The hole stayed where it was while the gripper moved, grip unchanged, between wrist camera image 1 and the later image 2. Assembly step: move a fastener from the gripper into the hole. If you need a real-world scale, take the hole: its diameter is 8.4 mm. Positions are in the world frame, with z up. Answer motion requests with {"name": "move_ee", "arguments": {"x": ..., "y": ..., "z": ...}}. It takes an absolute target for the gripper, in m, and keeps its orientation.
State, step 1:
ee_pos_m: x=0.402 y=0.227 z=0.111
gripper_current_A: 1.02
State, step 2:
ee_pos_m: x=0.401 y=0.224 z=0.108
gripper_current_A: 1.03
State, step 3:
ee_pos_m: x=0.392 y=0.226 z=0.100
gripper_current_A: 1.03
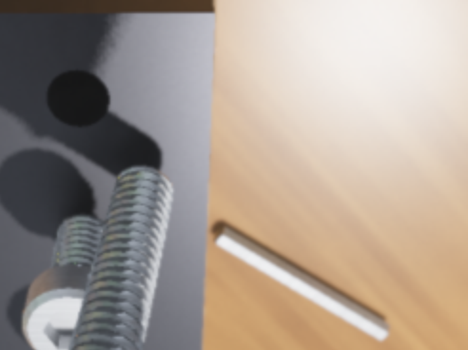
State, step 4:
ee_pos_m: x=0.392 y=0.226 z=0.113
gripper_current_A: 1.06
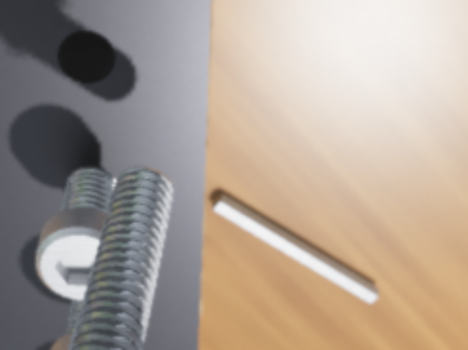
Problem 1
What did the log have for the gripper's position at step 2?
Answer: x=0.401 y=0.224 z=0.108
